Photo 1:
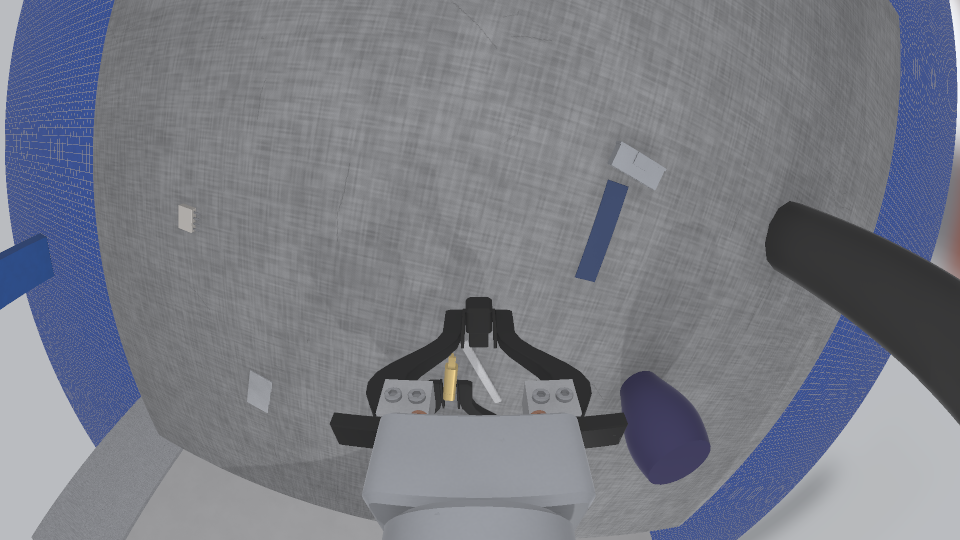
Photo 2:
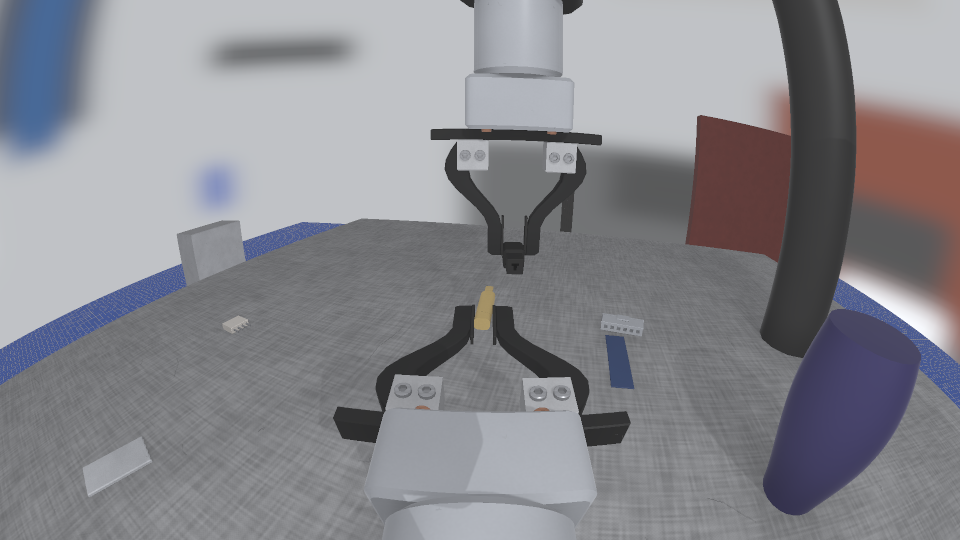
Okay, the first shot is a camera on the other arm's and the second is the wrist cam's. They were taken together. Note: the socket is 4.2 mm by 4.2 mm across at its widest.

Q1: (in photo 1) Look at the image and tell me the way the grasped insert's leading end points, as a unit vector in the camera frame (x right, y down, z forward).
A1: [0.11, -0.89, -0.44]
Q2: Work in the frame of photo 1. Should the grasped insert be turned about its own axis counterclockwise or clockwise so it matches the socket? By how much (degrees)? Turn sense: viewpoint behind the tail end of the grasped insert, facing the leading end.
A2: Hard to tell from this view: somewhere between 32 degrees clockwise and 5 degrees counterclockwise. A closer look or another angle would help.
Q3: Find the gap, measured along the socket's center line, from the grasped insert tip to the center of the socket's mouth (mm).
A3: 15.3 mm
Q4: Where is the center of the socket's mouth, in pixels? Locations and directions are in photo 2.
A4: (515,267)
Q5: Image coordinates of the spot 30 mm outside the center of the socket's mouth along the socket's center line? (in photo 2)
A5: (519,293)
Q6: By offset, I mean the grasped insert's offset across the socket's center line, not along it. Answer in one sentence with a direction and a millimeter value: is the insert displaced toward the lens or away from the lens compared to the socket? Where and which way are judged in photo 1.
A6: It is displaced 6.7 mm away from the lens.
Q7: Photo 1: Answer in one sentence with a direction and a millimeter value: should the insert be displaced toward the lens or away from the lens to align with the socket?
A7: It should be displaced 6.7 mm toward the lens.
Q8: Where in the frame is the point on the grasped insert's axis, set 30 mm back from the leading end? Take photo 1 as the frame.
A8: (449,392)
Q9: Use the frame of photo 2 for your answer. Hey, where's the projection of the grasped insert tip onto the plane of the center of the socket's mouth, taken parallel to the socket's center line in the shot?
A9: (489,276)
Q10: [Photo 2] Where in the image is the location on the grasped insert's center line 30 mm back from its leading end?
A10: (482,319)
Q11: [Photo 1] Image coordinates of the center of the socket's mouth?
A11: (478,341)
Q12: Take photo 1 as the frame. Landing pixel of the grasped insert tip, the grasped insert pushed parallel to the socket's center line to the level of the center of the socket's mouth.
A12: (451,334)
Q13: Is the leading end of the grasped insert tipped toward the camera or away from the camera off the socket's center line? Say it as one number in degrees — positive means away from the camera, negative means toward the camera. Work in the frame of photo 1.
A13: 2
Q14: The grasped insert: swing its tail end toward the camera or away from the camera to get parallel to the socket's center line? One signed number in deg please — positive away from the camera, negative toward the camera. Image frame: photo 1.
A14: 2
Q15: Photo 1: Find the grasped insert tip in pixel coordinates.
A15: (452,355)
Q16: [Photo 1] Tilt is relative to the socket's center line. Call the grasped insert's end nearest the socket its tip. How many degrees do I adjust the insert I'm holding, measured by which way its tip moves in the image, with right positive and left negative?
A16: -6°
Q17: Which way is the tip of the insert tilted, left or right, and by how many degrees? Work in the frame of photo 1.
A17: Right, 6 degrees
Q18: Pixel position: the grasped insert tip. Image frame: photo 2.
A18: (489,289)
